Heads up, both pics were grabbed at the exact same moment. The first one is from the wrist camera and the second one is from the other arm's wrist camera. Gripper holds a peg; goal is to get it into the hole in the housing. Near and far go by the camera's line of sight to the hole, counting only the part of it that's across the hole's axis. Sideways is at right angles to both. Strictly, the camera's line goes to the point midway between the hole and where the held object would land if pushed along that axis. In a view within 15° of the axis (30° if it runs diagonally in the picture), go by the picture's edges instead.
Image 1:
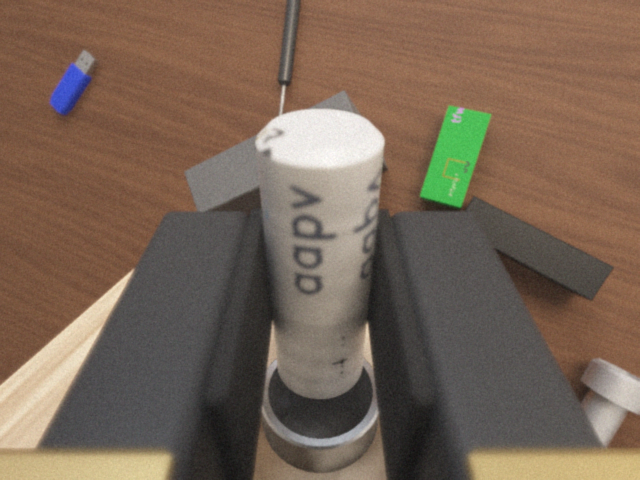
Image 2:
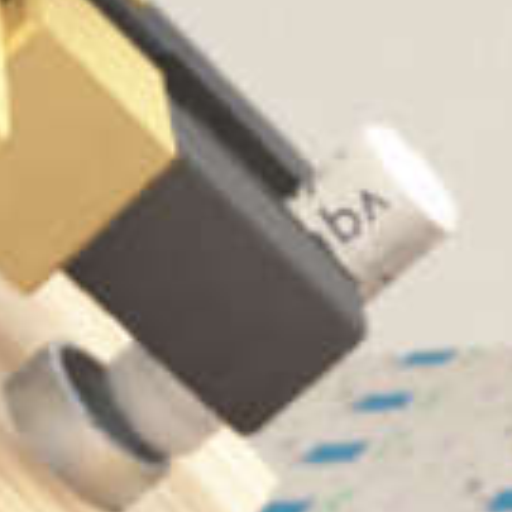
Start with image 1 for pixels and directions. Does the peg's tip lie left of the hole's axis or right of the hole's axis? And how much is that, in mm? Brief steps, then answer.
Leading end at (319,365), hole at (320,387)
Gap along the axis ≈ 1.4 mm
Pushed straight in, it lands at (319,370)
Its miss has a component of 0.7 px left
Scale that way ≈ 5.47 px/mm
Offset = 0.7 / 5.47 = 0.1 mm
Answer: left, 0.1 mm
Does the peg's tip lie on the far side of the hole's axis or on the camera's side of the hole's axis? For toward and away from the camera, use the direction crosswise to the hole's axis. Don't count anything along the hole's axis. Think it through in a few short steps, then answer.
Image 1: leading end at (319,365), hole at (320,387)
Image 2: leading end at (142,415), hole at (113,404)
Let g be the gap along the axis, d the offset away from image 1's camera, and s the offset to the right in image 1
s ≈ -0.1 mm
In image 1 it looks 3.8 mm out along the axis: 0.56 g + 0.83 d = 3.8
In image 2 it looks 1.8 mm out along the axis: 0.96 g + 0.11 d - 0.27 s = 1.8
Solving: g = 1.4 mm, d = 3.6 mm
Answer: far side
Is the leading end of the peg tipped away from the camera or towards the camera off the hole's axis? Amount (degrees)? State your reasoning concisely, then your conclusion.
Leading end at (319,365)
30 mm back along its center line: (319,232)
If it were straight, that would be at (321,233)
The difference has a component of 1.1 px away from the camera
At about 4.12 px/mm, that's 1.1 / 4.12 = 0.3 mm
Its back end leans asin(0.3 / 30) = 1° that way, so its leading end points towards the camera
Answer: towards, 1°
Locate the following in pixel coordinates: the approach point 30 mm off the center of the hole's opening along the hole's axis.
(321,257)
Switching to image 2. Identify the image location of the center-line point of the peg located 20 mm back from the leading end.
(260,310)
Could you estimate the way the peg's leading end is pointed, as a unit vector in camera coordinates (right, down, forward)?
[-0.74, 0.59, 0.32]
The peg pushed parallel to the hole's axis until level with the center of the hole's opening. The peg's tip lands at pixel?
(133,422)
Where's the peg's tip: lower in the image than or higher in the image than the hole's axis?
lower
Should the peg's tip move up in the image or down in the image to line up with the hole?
up
